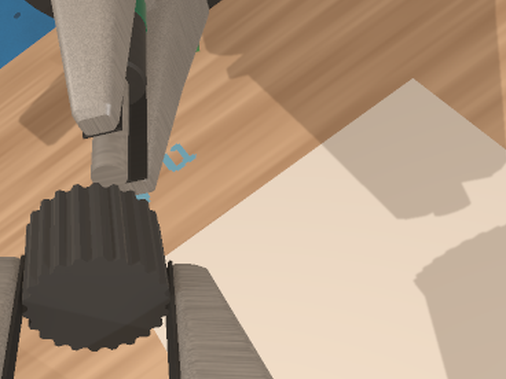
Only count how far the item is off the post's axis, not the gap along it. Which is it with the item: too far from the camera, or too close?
Too close to the camera, 1 mm.
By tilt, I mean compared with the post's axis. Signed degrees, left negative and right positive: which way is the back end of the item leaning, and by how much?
+4°
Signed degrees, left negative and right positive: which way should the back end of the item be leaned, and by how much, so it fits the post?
-4°
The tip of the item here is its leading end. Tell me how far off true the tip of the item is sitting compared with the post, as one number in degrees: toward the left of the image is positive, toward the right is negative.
4°
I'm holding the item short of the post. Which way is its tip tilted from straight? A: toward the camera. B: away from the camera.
B
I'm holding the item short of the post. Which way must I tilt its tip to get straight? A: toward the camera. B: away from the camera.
A
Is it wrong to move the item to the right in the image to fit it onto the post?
No
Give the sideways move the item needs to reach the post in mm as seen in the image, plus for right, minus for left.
+2 mm
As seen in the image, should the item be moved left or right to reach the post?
Right
